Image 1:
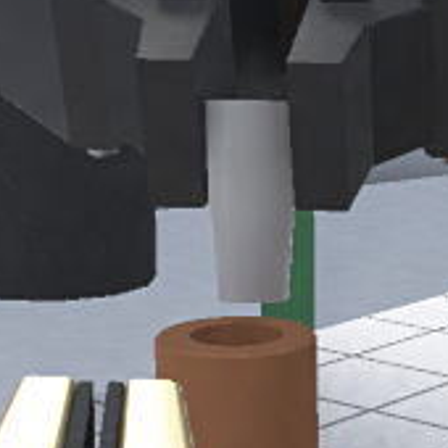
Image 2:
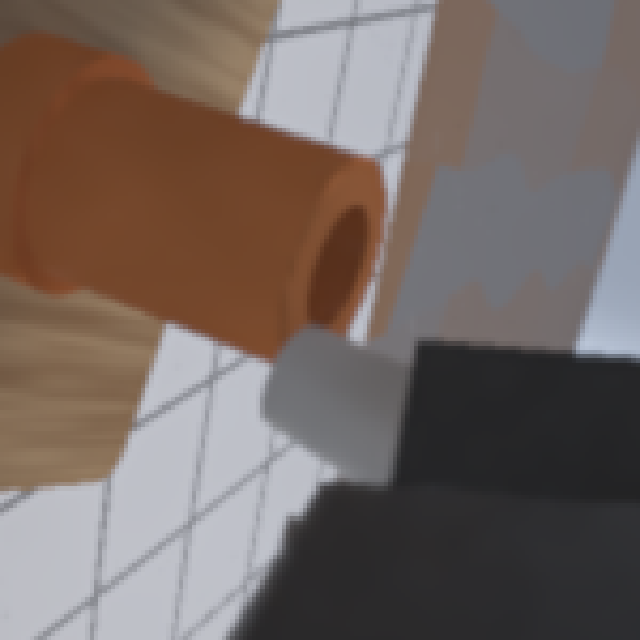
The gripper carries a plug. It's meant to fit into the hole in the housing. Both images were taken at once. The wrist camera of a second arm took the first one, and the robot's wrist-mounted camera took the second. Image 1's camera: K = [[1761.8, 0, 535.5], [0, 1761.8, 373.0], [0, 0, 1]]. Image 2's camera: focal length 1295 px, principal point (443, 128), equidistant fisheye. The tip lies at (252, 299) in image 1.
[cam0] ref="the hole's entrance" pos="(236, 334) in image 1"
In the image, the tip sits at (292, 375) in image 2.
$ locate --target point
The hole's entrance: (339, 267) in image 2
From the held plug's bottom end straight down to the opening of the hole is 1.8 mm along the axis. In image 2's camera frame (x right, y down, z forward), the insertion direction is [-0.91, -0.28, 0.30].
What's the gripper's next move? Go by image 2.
Swing the plug's rear end 6 degrees toward the top of the picture and 3 degrees away from the viewer, pivoting on its tip. Move the plug 10.4 mm toward the top of the picture and 6.5 mm away from the viewer. Then guide it straight in.
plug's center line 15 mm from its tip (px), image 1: (251, 190)
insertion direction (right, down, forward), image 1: [-0.02, 0.96, 0.27]
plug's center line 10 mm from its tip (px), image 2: (390, 427)
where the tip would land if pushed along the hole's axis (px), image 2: (274, 368)
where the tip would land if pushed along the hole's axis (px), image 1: (252, 312)
